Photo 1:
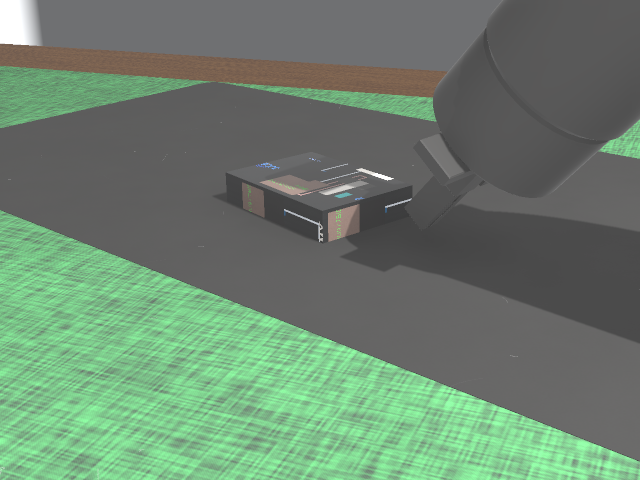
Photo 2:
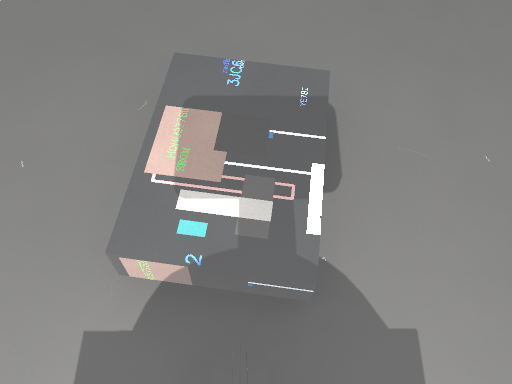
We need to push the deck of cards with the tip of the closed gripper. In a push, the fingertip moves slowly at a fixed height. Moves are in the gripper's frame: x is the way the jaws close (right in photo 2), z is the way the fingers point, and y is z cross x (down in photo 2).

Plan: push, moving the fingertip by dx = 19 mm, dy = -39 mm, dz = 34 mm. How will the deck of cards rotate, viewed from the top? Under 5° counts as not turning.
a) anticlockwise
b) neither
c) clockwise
a

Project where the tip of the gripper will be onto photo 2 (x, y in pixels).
(299, 194)

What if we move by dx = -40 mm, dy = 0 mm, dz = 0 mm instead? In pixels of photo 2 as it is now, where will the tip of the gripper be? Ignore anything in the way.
(77, 368)
